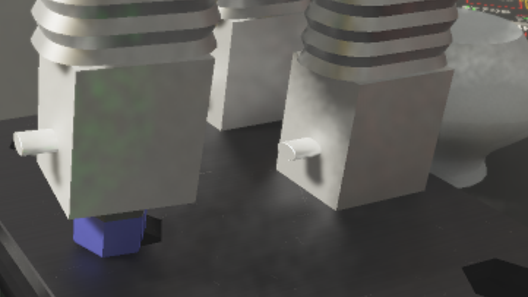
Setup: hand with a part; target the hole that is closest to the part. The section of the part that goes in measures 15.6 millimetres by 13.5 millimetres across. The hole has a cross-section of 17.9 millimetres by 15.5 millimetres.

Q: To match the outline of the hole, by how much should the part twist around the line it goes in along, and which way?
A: Anticlockwise, 6°.
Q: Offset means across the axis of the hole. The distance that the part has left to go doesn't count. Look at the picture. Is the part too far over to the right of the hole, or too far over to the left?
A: left
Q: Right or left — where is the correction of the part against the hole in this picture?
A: Right
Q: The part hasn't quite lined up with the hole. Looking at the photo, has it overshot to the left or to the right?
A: It has overshot to the left.
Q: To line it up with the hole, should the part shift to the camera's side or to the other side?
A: the other side
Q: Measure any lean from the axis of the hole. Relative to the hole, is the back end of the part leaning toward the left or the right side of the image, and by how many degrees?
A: Toward the right side, 2 degrees
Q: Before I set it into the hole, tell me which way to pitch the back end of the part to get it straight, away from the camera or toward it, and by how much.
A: Away from the camera by 3°
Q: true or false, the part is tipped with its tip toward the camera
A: false
